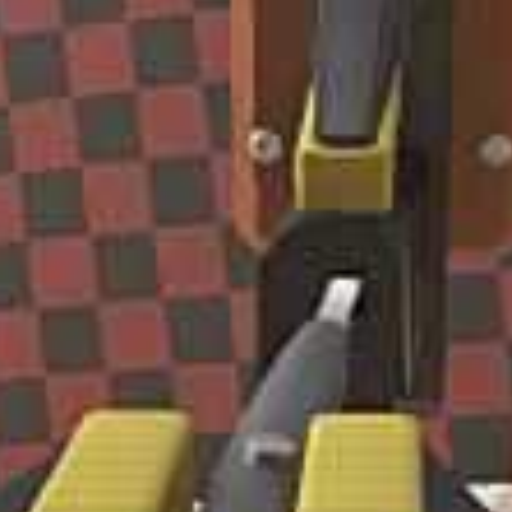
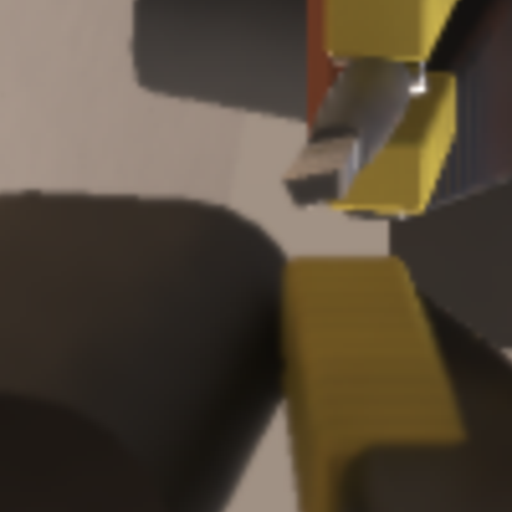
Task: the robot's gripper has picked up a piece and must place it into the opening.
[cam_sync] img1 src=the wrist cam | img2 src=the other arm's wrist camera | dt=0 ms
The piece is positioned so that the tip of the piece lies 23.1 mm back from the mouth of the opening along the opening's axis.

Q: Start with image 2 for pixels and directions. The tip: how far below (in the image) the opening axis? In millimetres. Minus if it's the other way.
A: -0.6
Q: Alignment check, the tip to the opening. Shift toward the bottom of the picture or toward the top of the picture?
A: Down
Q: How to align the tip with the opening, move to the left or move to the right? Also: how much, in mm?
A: Left, 4.0 mm
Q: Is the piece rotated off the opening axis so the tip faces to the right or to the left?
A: Right
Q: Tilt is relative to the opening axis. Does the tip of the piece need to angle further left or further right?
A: Further left
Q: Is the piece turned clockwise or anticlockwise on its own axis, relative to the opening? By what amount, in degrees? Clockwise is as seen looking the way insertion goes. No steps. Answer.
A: Clockwise, 14.3 degrees
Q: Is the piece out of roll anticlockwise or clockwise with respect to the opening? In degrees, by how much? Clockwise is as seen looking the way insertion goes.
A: Clockwise, 14.3 degrees
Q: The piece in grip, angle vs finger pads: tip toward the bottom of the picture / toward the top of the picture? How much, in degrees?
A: Up, 4.4 degrees
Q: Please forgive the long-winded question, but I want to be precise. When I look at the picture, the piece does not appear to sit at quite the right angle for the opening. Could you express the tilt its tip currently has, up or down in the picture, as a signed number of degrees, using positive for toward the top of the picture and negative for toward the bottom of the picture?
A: +2.7°
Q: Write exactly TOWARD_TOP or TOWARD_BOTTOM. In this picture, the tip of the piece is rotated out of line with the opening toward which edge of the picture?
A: TOWARD_TOP
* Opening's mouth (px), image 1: (347, 291)
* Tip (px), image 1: (341, 301)
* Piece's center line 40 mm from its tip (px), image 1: (276, 458)
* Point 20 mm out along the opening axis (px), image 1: (335, 339)
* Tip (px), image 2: (315, 189)
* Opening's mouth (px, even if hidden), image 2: (185, 288)
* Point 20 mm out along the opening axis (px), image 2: (249, 206)
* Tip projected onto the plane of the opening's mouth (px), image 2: (253, 281)
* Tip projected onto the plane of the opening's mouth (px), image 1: (355, 250)
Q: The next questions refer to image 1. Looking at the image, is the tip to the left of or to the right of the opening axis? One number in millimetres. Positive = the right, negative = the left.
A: +0.7
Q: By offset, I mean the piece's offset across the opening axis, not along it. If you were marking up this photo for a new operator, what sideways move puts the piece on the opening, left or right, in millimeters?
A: Left, 0.7 mm
